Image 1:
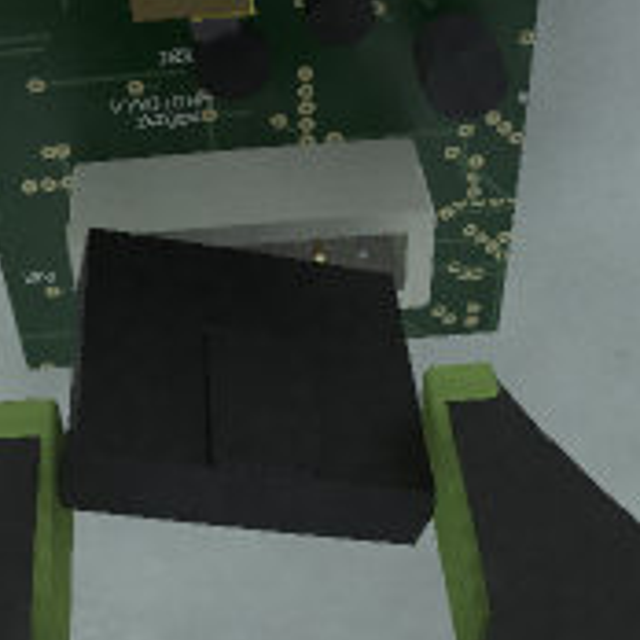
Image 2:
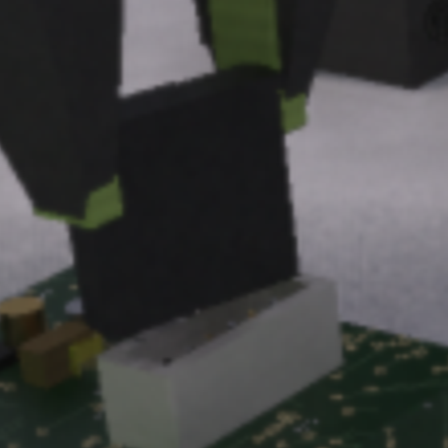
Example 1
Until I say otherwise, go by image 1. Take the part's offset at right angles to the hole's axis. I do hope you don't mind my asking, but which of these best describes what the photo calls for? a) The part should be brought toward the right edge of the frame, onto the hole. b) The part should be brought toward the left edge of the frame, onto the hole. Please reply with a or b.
a

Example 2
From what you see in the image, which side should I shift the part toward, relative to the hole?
The right

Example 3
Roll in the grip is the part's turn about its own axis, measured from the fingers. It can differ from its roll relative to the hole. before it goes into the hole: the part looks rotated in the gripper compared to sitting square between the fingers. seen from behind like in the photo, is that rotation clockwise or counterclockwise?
clockwise

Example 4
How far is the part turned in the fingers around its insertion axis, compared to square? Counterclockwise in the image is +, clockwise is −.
-17°

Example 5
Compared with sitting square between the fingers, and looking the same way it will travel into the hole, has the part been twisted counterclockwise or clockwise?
clockwise

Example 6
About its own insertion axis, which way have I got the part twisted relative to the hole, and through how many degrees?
Clockwise, through 17 degrees.

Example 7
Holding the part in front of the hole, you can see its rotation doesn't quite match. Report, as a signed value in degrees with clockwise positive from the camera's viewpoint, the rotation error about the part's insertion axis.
+17 degrees

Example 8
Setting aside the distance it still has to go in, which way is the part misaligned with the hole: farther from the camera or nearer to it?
Nearer
